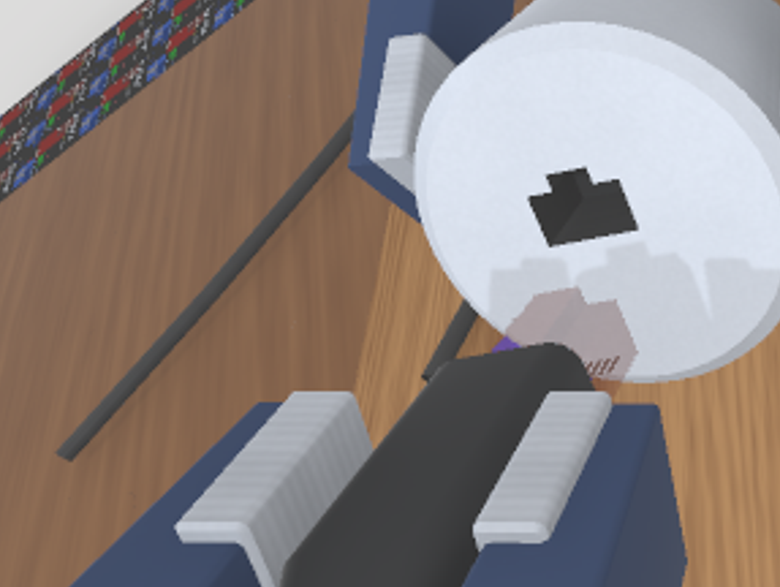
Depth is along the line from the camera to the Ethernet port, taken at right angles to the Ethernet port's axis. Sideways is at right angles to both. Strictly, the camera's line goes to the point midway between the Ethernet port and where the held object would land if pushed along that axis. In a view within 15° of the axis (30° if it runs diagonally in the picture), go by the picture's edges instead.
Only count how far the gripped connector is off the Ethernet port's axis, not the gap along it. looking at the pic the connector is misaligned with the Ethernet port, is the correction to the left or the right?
to the left

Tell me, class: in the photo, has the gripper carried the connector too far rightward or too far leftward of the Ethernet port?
It has carried it too far rightward.
